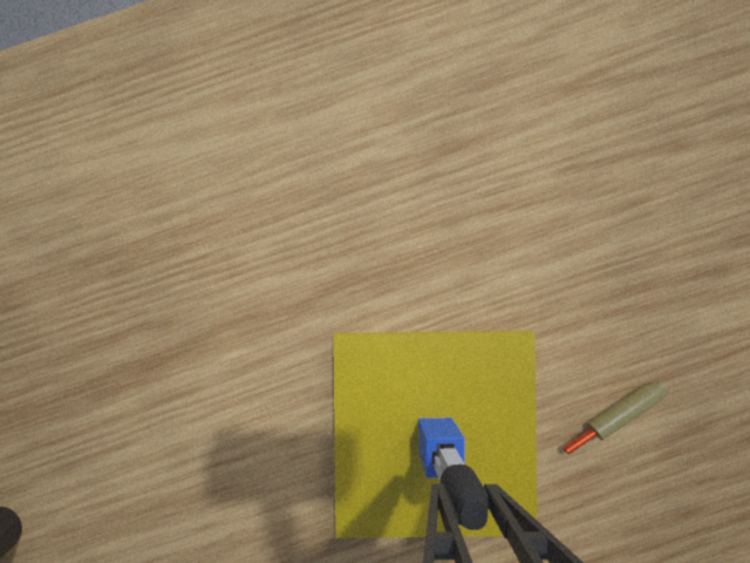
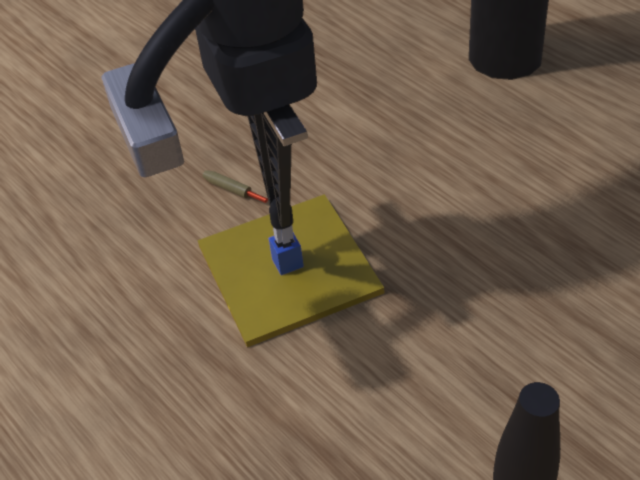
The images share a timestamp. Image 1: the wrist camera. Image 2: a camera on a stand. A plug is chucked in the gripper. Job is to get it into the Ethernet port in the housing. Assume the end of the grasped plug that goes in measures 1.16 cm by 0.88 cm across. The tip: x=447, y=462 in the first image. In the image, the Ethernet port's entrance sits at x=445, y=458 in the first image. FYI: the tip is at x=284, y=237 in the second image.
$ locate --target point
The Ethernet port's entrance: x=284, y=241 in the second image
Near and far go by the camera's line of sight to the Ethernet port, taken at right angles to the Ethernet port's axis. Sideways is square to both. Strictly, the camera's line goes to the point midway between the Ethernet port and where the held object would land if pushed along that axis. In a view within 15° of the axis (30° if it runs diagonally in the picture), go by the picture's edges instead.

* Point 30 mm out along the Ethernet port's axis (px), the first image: x=464, y=500
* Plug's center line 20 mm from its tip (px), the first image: x=461, y=490
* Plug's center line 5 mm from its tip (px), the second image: x=283, y=232
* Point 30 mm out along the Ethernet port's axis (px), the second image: x=280, y=211
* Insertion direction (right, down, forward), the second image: [0.07, 0.66, 0.74]
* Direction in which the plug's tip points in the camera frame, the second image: [0.06, 0.70, 0.71]
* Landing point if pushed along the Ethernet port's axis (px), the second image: x=284, y=241
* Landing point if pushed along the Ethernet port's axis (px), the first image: x=445, y=458
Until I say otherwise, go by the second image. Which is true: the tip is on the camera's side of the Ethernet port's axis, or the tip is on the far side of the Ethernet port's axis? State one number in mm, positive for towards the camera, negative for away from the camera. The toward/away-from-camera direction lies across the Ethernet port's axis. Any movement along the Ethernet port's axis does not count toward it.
-0.1
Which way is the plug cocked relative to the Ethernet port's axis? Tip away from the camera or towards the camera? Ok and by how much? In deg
3° towards
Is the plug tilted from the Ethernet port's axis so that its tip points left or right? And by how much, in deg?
1° left
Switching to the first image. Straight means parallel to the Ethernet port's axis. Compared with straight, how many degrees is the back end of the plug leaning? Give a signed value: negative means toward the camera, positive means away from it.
+2°
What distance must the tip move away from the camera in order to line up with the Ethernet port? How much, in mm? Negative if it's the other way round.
-0.1
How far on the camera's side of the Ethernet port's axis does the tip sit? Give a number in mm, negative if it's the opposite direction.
-0.1
